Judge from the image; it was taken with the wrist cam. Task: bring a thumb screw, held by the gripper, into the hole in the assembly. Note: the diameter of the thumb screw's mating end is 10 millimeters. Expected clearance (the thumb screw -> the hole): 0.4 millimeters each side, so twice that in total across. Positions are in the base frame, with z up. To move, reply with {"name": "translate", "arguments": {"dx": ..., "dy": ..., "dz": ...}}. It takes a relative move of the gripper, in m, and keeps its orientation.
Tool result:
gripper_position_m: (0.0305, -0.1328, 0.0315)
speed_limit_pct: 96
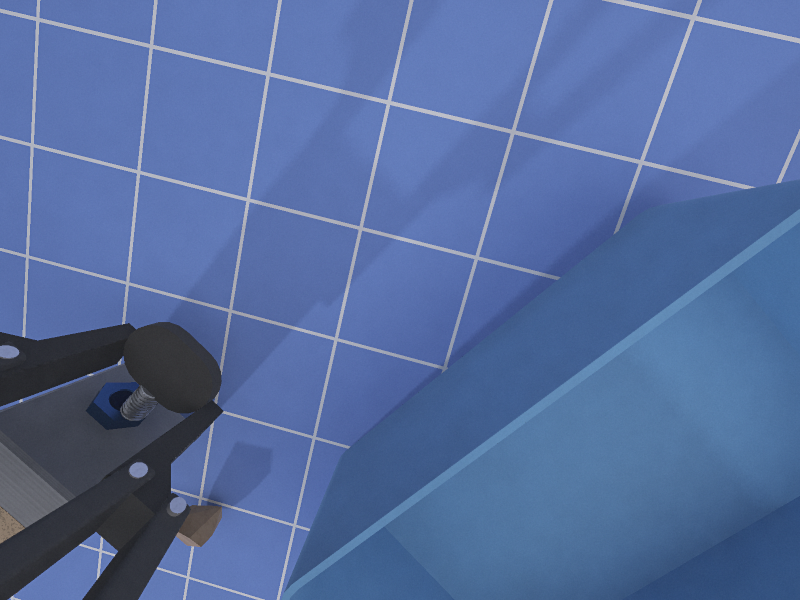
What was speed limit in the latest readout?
96%
